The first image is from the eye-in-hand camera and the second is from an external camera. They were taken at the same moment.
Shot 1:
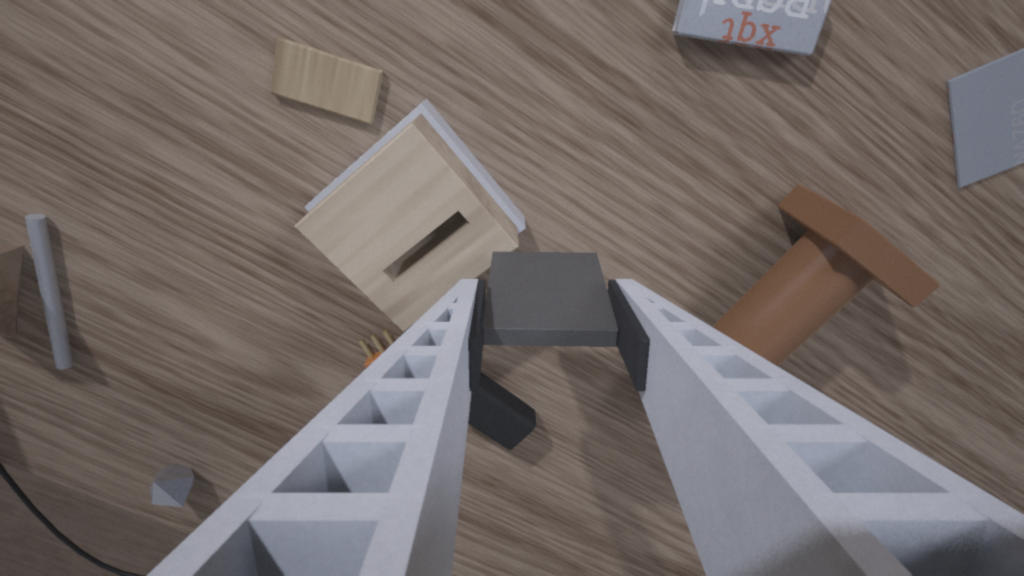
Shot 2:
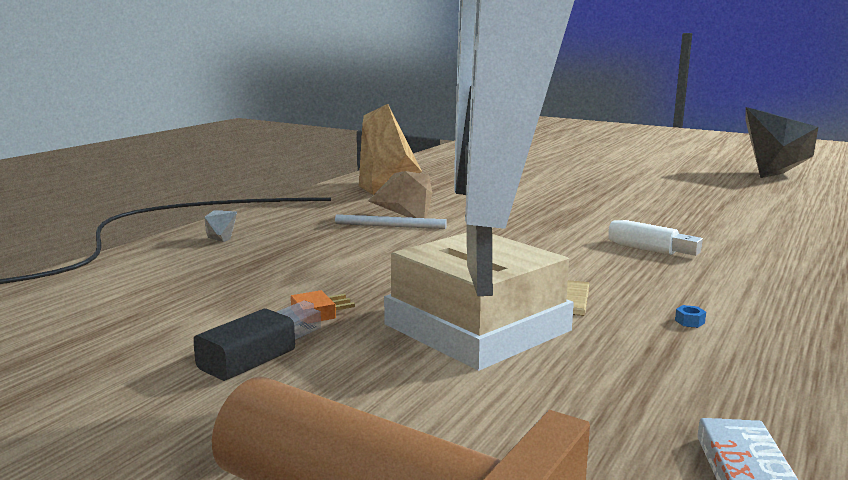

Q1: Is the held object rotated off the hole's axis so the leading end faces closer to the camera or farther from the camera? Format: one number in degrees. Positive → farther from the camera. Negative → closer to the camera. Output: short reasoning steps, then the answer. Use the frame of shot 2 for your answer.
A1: If it were straight, the held object would be seen about 69° from end-on
It's seen about 71° from end-on
Its rear end leans 71 - 69 = 2° farther from the camera, so its leading end points closer to the camera
So: -2
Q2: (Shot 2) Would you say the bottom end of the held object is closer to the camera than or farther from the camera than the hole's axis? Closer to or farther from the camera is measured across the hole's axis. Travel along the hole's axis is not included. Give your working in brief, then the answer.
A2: Shot 2: leading end at (479, 280), hole at (472, 259)
Shot 1: leading end at (544, 259), hole at (425, 247)
Let g be the gap along the axis, d the offset away from shot 2's camera, and s the offset to the right in shot 2
s ≈ 2.6 mm
In shot 2 it looks -6.6 mm out along the axis: 0.95 g + 0.33 d = -6.6
In shot 1 it looks 33.0 mm across the axis (right is positive): -0.97 d - 0.25 s = 33.0
Solving: g = 5.1 mm, d = -34.7 mm
So: closer
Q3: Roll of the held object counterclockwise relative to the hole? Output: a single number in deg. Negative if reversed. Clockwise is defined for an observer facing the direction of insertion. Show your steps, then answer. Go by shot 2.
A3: Across its leading end, its midline runs from (471, 280) to (486, 280)
Matched to the hole, that would run from (474, 282) to (484, 278)
So it's rolled about 39° clockwise
So: -39
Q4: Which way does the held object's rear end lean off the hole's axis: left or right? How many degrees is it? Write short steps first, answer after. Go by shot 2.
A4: Leading end at (479, 280)
10 mm back along its center line: (478, 249)
If it were straight, that would be at (480, 250)
The difference has a component of 1.3 px left
At about 3.21 px/mm, that's 1.3 / 3.21 = 0.4 mm
Its rear end leans asin(0.4 / 10) = 2° that way, so its leading end points right
So: left, 2°
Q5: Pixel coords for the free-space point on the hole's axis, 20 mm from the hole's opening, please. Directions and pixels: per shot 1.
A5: (415, 276)
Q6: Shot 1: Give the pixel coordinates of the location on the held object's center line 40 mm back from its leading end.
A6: (549, 336)
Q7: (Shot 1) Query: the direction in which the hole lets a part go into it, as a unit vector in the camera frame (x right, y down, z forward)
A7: [-0.01, -0.43, 0.90]
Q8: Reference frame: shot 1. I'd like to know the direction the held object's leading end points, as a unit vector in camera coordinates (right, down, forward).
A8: [0.03, -0.46, 0.89]
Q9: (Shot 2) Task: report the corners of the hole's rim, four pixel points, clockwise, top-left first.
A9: (438, 250), (448, 247), (508, 268), (497, 271)
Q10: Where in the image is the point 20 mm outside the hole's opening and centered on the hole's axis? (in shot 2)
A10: (473, 205)
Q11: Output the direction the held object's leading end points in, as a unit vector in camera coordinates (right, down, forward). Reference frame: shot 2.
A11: [0.03, 0.96, 0.26]
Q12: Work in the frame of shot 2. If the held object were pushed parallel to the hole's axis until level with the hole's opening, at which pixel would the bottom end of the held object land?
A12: (478, 295)
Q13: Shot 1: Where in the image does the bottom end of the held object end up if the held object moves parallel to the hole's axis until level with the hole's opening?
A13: (543, 252)
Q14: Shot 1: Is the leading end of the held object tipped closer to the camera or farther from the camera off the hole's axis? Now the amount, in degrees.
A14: closer, 2°
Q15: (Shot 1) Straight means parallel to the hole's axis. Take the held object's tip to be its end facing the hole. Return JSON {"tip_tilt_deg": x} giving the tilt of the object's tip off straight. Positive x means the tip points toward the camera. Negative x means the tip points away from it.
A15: {"tip_tilt_deg": 2}
